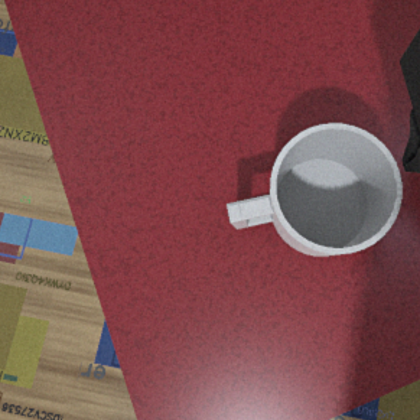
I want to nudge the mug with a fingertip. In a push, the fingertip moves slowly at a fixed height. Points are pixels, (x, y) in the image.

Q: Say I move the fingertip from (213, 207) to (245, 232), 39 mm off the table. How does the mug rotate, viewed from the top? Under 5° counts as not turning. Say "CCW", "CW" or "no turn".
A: CCW
